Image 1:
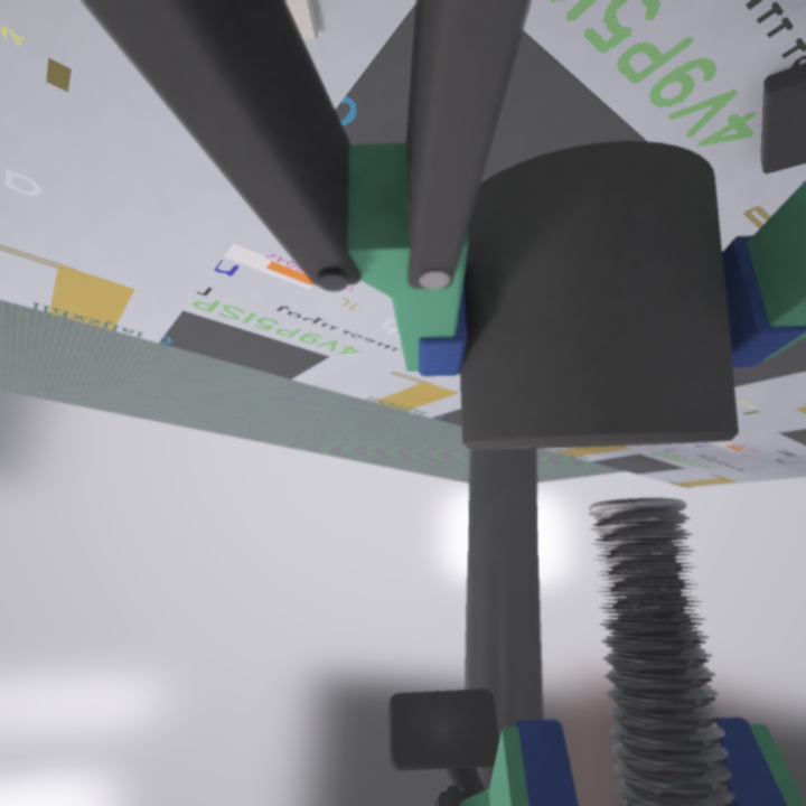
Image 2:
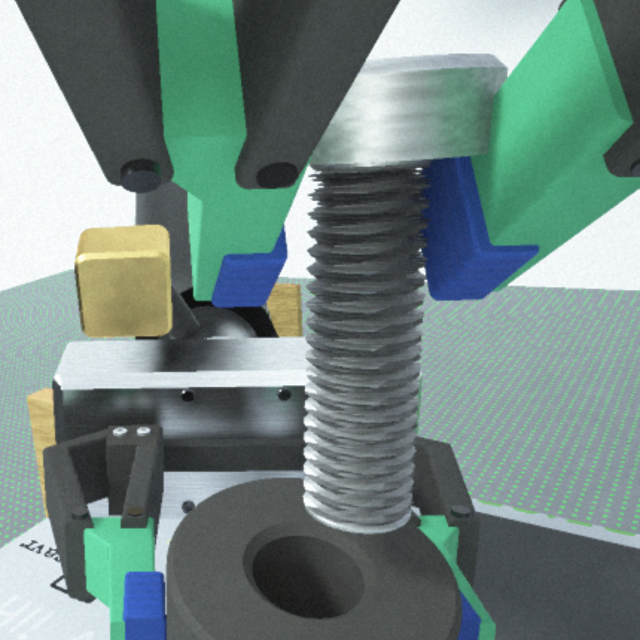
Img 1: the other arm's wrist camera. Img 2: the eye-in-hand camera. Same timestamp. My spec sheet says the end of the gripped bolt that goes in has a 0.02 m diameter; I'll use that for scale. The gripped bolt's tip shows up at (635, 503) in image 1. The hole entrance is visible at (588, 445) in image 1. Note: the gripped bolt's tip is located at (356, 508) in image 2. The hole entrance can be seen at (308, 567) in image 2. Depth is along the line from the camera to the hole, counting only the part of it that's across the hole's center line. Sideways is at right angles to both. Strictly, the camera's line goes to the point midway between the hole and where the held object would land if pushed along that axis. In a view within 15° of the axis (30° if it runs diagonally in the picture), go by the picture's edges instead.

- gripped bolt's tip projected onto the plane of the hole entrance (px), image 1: (631, 444)
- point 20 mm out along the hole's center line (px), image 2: (318, 488)
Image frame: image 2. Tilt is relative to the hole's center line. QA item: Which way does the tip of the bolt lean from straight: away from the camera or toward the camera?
The tip leans 11° toward the camera.
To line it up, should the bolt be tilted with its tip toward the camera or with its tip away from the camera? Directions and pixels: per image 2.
Tilt it 11° with its tip away from the camera.
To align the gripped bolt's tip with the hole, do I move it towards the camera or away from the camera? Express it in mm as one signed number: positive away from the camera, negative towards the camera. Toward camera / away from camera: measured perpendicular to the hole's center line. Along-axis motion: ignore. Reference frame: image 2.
-5.1
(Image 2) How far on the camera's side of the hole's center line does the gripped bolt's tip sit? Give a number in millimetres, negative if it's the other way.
-5.1
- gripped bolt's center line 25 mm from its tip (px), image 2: (360, 385)
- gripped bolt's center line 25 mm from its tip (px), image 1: (652, 630)
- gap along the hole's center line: 12.7 mm
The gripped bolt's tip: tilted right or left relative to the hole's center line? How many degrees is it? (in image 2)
5° right
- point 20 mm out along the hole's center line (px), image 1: (594, 537)
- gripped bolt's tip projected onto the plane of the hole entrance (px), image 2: (348, 557)
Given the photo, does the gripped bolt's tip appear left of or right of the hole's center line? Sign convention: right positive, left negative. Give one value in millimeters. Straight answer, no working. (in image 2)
+7.1
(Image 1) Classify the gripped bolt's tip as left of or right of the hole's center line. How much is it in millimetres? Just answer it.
8.8 mm right
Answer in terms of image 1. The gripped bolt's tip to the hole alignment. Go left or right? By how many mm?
8.8 mm left
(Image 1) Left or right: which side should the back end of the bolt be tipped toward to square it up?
Left
